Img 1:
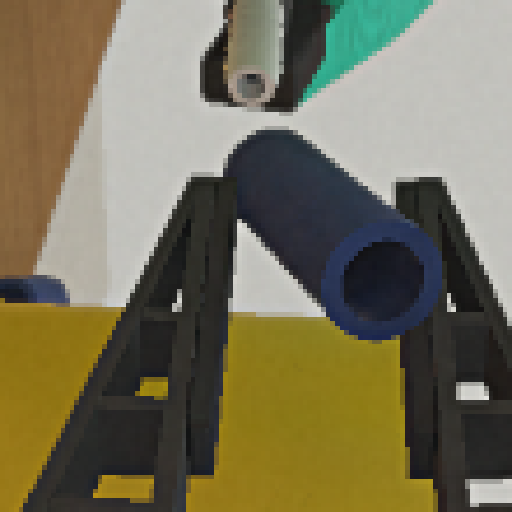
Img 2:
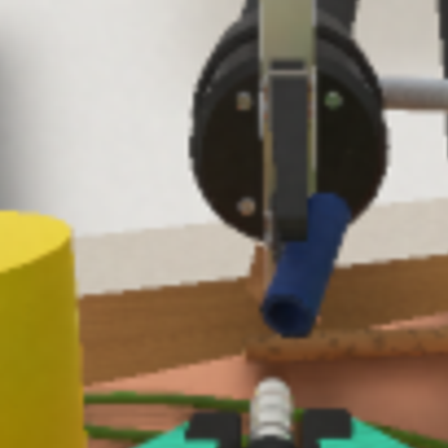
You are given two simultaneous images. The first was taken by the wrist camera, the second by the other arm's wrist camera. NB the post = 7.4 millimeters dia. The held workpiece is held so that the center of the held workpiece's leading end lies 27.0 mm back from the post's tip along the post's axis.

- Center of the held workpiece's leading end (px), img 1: (271, 177)
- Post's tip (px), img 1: (251, 86)
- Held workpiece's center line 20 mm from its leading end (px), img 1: (325, 228)
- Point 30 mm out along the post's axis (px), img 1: (239, 212)
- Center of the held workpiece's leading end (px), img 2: (287, 315)
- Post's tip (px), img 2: (272, 394)
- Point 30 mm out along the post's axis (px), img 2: (273, 326)
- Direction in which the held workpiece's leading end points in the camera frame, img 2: [-0.25, 0.50, -0.83]
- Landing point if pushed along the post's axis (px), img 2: (288, 376)
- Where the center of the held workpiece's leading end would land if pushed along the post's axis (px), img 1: (278, 67)
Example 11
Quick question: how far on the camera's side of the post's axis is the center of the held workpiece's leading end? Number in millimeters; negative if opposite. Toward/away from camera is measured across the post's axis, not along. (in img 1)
3
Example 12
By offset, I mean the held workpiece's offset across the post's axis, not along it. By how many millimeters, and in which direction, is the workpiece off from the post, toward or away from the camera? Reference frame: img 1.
3 mm toward the camera
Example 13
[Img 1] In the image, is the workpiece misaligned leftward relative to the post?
No
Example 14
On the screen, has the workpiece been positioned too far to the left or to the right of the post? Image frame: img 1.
It has been positioned too far to the right.
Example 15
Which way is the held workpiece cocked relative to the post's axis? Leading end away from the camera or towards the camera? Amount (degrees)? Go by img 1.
17° away
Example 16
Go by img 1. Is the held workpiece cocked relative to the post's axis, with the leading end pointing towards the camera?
No
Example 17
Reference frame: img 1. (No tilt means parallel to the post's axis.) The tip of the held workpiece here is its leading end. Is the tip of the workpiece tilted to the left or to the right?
The tip is tilted to the left.
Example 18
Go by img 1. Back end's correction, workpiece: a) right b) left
b
